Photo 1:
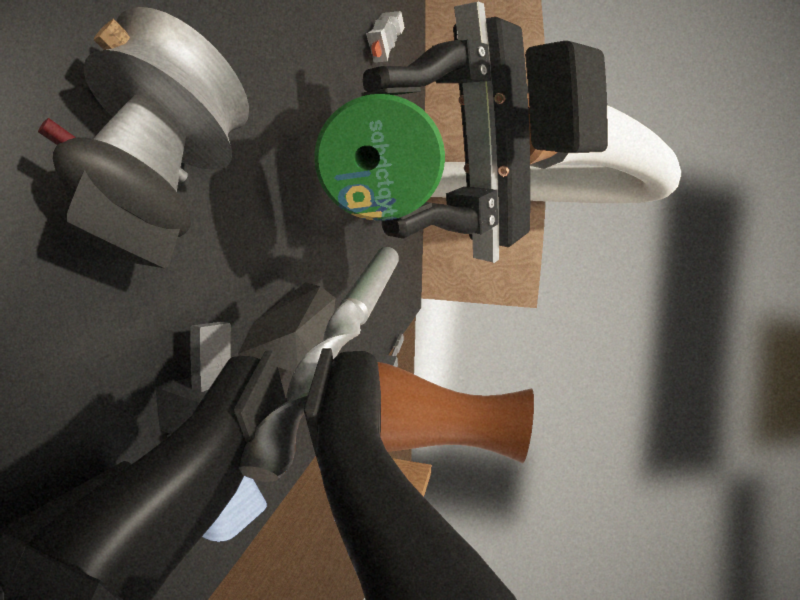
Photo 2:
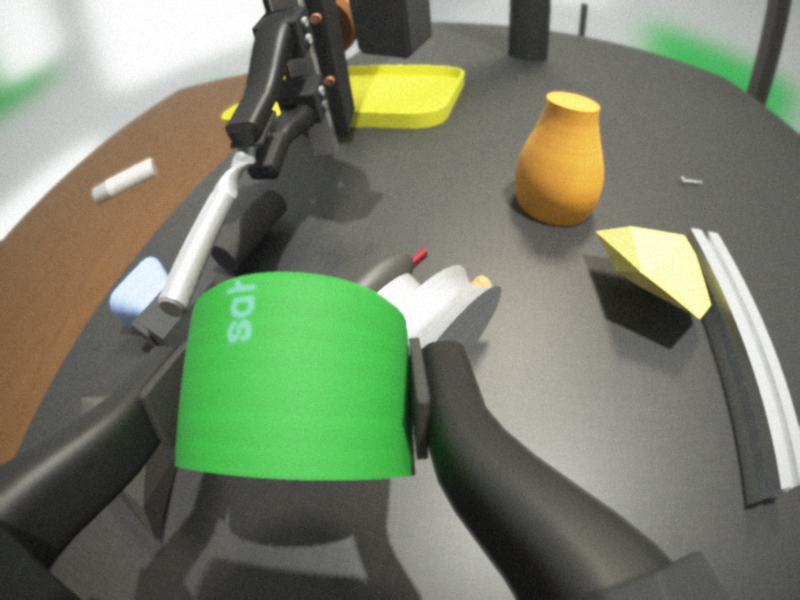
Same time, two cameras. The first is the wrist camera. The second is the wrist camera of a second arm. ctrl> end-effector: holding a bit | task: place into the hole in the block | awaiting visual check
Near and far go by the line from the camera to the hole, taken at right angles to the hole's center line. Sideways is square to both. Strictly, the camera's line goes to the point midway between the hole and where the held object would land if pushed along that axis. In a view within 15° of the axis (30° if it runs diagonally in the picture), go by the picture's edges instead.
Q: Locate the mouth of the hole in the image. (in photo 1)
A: (367, 158)
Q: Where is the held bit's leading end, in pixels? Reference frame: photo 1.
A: (387, 256)
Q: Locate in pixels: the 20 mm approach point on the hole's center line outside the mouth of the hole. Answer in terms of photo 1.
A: (361, 167)
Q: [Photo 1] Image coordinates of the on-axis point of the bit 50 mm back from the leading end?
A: (334, 343)
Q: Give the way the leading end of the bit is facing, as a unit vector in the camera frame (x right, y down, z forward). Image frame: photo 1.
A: [0.19, -0.45, 0.87]
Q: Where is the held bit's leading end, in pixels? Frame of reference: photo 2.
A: (170, 309)
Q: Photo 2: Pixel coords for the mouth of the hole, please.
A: (308, 328)
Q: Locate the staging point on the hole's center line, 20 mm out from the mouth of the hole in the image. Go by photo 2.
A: (314, 243)
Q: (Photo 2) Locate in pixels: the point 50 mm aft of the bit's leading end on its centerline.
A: (236, 174)
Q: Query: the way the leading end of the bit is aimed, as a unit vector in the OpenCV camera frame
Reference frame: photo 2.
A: [-0.01, 0.80, -0.60]
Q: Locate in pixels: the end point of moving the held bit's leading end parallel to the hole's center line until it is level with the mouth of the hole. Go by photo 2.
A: (167, 326)
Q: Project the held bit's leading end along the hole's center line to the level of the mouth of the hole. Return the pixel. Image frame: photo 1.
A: (388, 252)
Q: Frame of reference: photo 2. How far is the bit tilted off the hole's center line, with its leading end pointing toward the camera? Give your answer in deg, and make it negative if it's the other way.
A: 9
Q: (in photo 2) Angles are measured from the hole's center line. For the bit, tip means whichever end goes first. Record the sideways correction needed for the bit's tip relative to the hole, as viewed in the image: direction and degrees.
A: Right, 8°
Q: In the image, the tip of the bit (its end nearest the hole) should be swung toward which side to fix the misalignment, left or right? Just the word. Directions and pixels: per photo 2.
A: right
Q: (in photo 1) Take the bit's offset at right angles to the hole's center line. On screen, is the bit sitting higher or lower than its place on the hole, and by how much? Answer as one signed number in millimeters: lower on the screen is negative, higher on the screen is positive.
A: -31 mm
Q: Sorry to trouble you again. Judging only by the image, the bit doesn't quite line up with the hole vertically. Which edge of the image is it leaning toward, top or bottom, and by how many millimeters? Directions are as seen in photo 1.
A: Bottom, 31 mm
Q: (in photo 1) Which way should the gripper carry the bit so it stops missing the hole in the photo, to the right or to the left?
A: It should carry it to the left.
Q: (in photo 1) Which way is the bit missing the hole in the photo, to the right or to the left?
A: It's missing it to the right.
